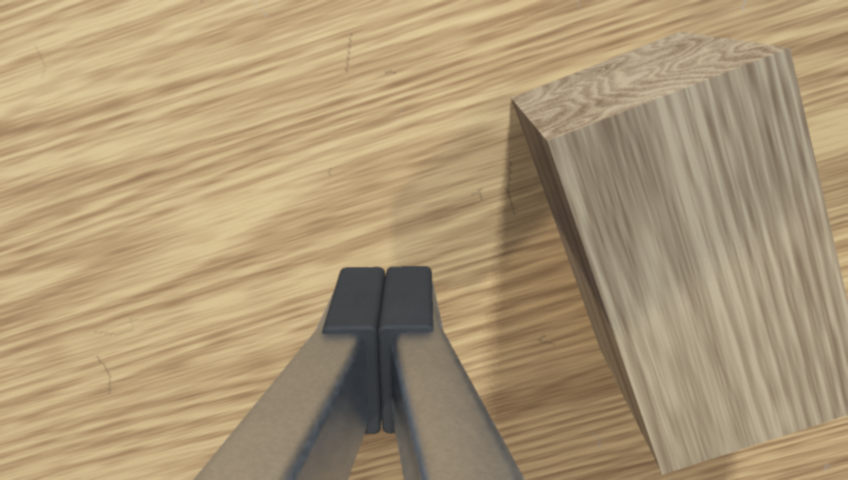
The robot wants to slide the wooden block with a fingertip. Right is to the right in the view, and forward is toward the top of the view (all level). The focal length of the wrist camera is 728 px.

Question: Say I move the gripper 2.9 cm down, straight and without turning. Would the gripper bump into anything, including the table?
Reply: Yes.
